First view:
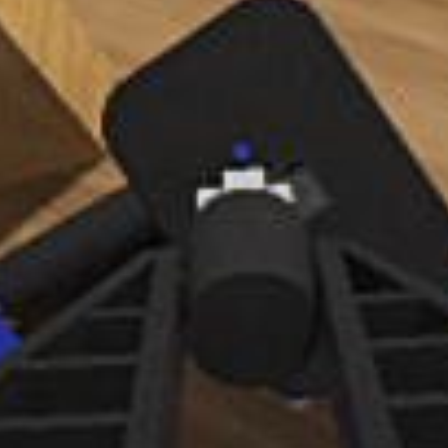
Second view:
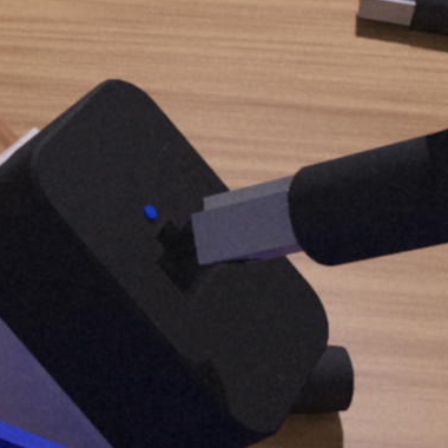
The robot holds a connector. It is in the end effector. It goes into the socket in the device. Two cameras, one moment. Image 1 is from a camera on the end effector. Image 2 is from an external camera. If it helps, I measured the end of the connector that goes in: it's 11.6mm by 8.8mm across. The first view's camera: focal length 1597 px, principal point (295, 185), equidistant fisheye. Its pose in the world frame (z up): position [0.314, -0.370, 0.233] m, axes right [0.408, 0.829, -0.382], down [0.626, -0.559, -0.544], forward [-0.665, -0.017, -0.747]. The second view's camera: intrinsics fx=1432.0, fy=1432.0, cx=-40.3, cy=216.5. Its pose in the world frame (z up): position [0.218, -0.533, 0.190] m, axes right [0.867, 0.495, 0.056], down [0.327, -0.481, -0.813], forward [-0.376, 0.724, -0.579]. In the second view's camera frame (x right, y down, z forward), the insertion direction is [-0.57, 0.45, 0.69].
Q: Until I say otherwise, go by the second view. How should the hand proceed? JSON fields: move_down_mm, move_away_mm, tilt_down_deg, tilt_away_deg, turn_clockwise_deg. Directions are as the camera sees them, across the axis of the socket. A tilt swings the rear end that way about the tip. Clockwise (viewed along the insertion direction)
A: {"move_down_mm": 0.1, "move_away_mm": 3.7, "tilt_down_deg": -16, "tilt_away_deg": 0, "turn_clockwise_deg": -31}
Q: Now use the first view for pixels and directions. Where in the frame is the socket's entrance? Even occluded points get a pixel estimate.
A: (277, 205)
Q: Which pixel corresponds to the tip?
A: (245, 212)
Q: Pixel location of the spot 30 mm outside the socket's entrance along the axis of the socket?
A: (260, 195)
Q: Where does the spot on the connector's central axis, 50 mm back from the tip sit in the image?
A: (252, 325)
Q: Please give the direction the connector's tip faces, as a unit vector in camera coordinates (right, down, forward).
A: [-0.04, -0.20, 0.98]
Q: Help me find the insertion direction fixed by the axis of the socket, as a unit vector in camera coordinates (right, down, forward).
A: [0.05, 0.05, 1.00]
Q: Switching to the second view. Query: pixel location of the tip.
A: (219, 239)
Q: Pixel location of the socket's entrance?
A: (188, 259)
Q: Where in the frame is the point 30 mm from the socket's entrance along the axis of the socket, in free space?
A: (354, 156)
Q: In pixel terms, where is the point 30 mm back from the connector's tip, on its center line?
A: (428, 191)
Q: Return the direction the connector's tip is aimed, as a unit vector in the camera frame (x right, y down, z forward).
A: [-0.69, 0.20, 0.69]
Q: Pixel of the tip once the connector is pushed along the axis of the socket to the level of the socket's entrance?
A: (174, 267)
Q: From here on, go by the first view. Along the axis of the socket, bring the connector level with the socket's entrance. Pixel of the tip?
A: (251, 214)
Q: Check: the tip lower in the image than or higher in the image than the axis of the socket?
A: Lower
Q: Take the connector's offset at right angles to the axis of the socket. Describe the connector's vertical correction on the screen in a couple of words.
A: Move it up
